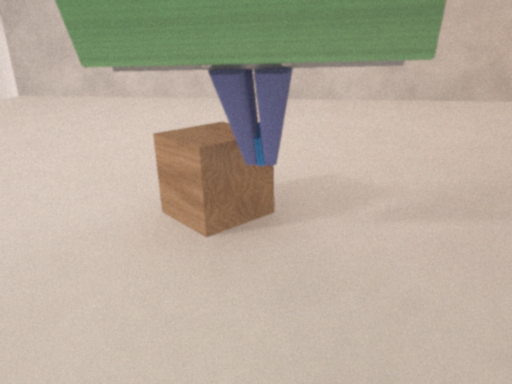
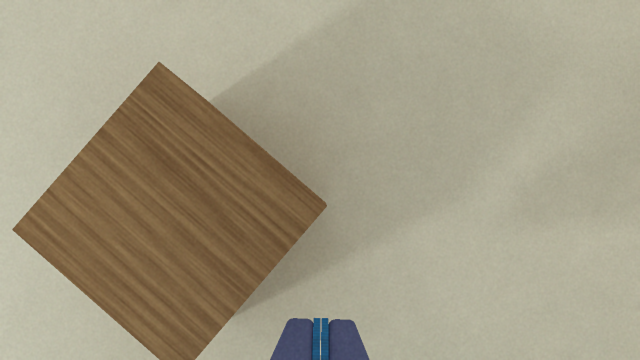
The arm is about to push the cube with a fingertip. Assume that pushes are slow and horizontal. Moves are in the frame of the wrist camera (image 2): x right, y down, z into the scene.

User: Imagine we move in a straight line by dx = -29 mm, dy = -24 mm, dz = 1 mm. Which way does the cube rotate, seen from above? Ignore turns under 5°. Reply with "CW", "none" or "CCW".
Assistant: none
